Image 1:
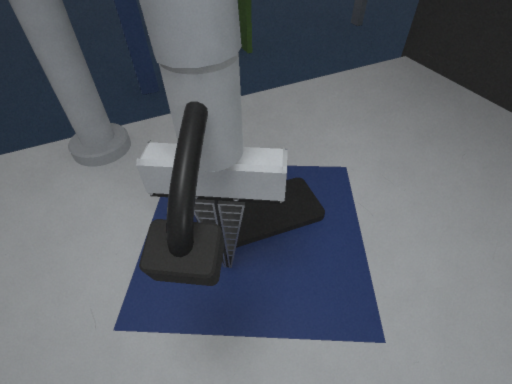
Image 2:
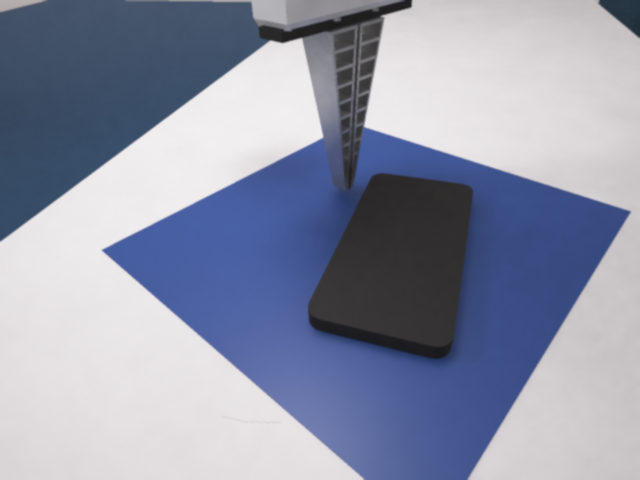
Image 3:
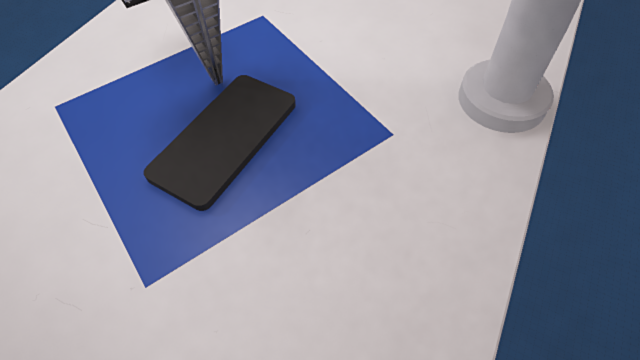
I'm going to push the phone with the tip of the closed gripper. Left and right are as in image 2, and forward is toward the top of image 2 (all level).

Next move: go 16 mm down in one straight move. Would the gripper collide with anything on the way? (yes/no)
yes
